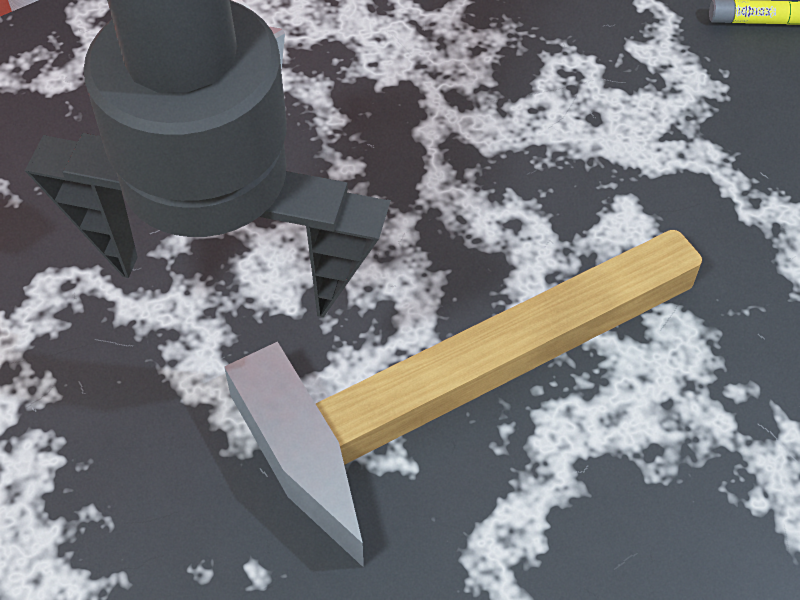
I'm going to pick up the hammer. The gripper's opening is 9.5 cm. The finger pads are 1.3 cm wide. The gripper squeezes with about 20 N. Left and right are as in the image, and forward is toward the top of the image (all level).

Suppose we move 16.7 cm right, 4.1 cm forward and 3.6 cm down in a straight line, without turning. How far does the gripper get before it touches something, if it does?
All the way
